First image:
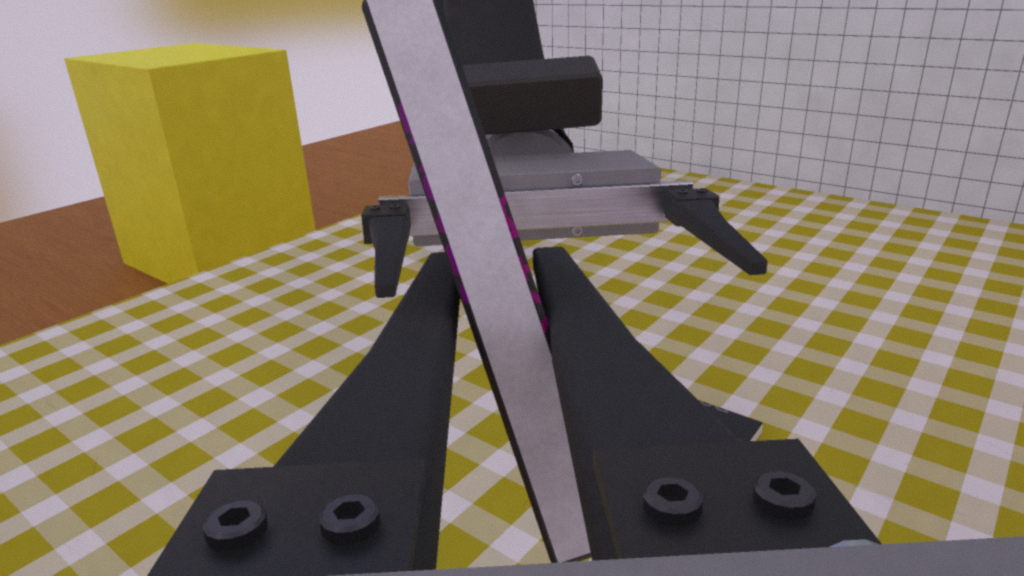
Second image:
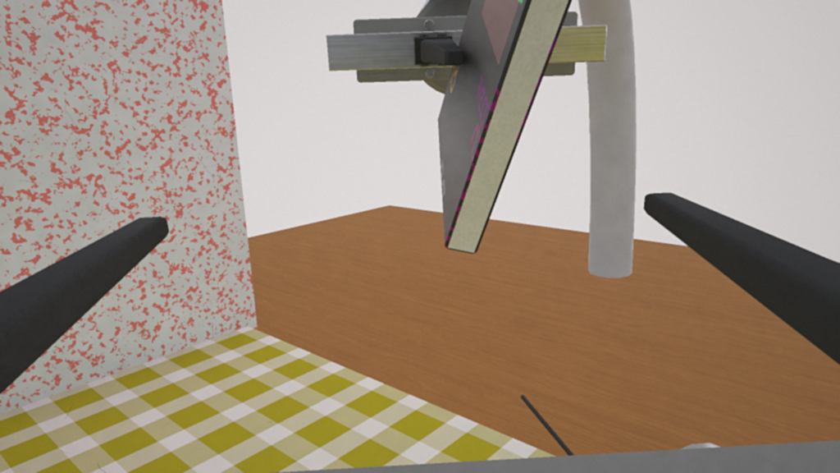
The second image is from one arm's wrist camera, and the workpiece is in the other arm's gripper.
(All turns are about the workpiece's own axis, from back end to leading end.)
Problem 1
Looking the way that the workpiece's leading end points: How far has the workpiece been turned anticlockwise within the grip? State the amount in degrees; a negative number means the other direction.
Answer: 16

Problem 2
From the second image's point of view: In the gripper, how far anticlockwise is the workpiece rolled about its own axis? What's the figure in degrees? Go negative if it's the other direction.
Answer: -16

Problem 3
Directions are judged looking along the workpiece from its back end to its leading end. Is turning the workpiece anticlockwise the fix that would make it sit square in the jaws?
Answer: No
